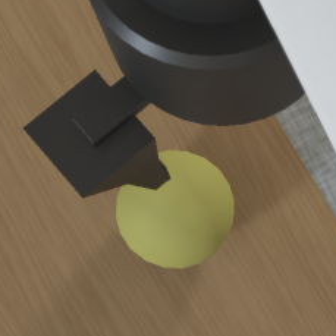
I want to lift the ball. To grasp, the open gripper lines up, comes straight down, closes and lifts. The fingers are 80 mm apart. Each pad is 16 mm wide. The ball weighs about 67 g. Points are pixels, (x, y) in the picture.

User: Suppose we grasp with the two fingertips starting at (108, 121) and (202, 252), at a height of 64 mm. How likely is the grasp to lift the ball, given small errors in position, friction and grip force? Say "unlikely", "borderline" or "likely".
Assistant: unlikely
